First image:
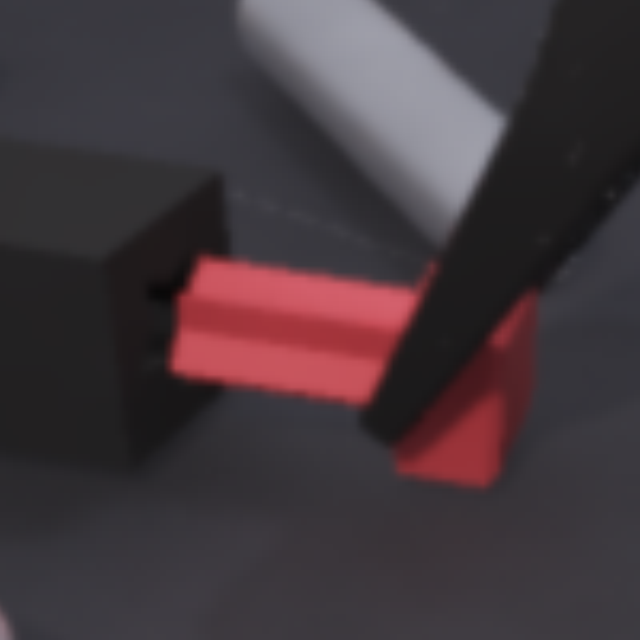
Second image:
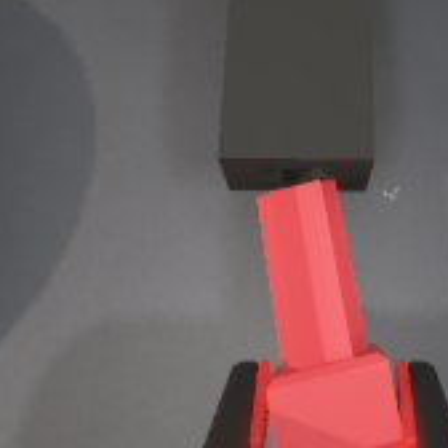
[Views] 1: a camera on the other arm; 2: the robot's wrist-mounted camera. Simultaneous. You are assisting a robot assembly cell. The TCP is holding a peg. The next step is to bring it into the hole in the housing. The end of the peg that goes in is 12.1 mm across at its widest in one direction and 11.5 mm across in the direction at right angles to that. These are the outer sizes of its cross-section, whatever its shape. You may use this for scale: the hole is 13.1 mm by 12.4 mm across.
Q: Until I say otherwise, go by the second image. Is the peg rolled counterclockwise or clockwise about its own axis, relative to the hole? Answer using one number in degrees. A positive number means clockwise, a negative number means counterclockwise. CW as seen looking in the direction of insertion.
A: -2
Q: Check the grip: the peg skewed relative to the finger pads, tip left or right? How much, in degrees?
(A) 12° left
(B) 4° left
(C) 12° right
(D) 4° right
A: A
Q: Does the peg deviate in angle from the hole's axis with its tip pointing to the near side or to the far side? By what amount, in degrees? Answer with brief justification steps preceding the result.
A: If it were straight, the peg would be seen about 79° from end-on
It's seen about 86° from end-on
Its rear end leans 86 - 79 = 7° to the far side, so its tip points to the near side
So: 7° to the near side
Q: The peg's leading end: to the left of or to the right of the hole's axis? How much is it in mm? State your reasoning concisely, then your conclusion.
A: Tip at (295, 188), hole at (297, 176)
Gap along the axis ≈ 1.6 mm
Pushed straight in, it lands at (295, 176)
Its miss has a component of 1.3 px left
Scale that way ≈ 6.61 px/mm
Offset = 1.3 / 6.61 = 0.2 mm
So: 0.2 mm left
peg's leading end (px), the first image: (191, 323)
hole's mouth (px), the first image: (177, 319)
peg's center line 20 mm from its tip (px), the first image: (391, 355)
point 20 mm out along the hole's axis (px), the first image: (360, 348)
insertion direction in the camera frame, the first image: [-0.95, -0.15, 0.26]
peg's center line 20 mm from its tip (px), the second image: (322, 341)
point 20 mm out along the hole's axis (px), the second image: (293, 331)
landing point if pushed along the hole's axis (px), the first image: (176, 320)
